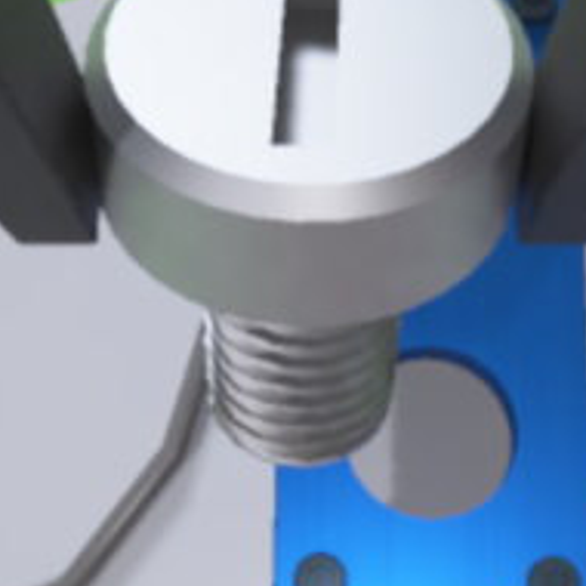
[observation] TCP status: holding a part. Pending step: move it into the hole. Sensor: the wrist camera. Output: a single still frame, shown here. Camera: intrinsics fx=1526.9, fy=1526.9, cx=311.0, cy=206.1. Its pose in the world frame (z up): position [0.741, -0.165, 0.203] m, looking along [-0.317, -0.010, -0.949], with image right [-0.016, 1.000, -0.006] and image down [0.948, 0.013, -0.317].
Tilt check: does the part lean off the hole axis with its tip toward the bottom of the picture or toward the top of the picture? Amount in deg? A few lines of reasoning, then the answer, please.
Tip at (301, 394)
30 mm back along its center line: (305, 202)
If it were straight, that would be at (297, 326)
The difference has a component of 133.1 px toward the top of the picture
At about 10.55 px/mm, that's 133.1 / 10.55 = 12.6 mm
Its upper end leans asin(12.6 / 30) = 25° that way, so its tip points toward the bottom of the picture
Final answer: 25 degrees down
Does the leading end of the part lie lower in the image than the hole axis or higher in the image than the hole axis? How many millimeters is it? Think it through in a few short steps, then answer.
Tip at (301, 394), hole at (431, 431)
Gap along the axis ≈ 16.3 mm
Pushed straight in, it lands at (302, 422)
Its miss has a component of 9.0 px toward the top of the picture
Scale that way ≈ 8.46 px/mm
Offset = 9.0 / 8.46 = 1.1 mm
Final answer: 1.1 mm higher
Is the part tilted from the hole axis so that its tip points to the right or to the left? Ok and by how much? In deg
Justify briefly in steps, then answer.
Tip at (301, 394)
30 mm back along its center line: (305, 202)
If it were straight, that would be at (297, 326)
The difference has a component of 7.8 px to the right
At about 10.99 px/mm, that's 7.8 / 10.99 = 0.7 mm
Its upper end leans asin(0.7 / 30) = 1° that way, so its tip points to the left
Final answer: 1 degree left
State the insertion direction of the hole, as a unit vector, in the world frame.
[0.00, 0.00, -1.00]
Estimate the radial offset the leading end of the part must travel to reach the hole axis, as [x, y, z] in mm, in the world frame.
[0.8, 15.1, 0.0]
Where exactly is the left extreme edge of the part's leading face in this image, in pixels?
(217, 393)
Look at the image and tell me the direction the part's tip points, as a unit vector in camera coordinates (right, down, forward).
[-0.02, 0.69, 0.73]
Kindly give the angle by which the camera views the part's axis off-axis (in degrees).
36
